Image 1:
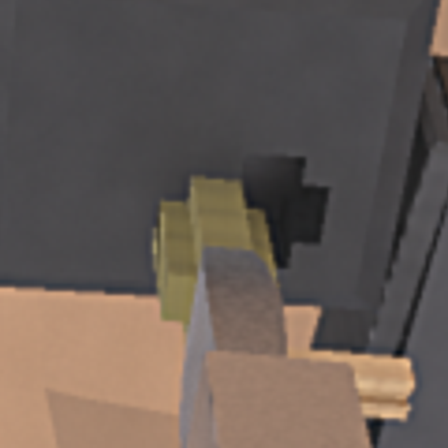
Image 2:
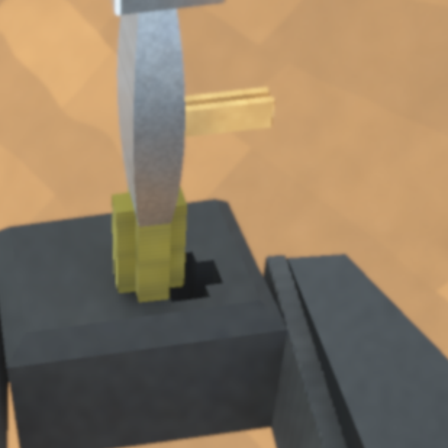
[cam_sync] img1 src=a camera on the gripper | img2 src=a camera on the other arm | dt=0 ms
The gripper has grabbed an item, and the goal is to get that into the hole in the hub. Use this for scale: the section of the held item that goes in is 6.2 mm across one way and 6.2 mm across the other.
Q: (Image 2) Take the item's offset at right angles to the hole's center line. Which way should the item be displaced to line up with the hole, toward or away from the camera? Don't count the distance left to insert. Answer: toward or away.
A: away
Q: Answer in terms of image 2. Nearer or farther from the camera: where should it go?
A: farther
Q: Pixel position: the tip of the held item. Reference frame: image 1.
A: (207, 226)
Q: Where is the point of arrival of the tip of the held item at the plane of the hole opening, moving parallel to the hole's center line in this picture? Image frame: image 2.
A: (148, 286)
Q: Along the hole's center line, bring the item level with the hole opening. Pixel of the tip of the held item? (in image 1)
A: (206, 220)
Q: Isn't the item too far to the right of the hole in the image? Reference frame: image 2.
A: No
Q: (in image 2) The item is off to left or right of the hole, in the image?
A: Left
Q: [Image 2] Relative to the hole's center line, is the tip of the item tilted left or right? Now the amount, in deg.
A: 0 degrees
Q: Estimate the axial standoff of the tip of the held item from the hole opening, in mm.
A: 0.7 mm
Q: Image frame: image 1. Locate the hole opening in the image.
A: (266, 212)
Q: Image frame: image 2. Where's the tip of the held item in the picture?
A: (148, 280)
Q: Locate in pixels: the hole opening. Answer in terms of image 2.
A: (182, 276)
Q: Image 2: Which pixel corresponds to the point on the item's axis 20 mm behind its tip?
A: (149, 85)
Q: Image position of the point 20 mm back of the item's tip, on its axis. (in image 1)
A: (234, 403)
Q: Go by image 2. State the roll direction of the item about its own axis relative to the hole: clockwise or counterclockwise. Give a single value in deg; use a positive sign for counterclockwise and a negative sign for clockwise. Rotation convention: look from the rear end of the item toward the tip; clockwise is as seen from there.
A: -2
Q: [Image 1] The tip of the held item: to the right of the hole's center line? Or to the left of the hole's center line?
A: left
